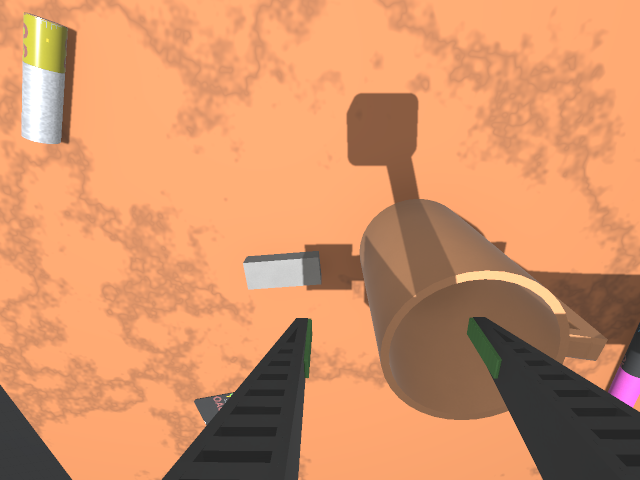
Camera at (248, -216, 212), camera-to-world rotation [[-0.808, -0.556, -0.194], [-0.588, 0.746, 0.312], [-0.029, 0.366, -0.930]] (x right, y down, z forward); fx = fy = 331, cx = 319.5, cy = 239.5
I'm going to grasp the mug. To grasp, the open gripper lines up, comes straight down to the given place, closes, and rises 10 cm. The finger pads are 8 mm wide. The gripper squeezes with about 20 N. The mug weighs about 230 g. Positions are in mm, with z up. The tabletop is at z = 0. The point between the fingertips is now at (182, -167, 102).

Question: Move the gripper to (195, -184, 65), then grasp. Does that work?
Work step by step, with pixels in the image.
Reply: Open fingertips: (313, 241) and (442, 239)
Their height above the table: 65 mm
Way in: a finger hits the mug at (477, 271).
Answer: No.

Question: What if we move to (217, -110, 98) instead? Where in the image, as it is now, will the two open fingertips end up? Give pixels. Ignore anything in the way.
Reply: (173, 363) and (310, 363)

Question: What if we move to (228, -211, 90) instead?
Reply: (281, 158) and (452, 154)

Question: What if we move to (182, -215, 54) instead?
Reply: (374, 199) and (502, 197)

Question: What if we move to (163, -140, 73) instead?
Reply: (314, 345) and (434, 344)

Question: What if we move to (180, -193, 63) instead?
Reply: (350, 241) and (478, 239)

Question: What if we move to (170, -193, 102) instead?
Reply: (378, 296) and (542, 295)

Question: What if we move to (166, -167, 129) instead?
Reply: (345, 398) and (532, 398)

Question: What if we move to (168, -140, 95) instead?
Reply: (302, 370) and (439, 370)
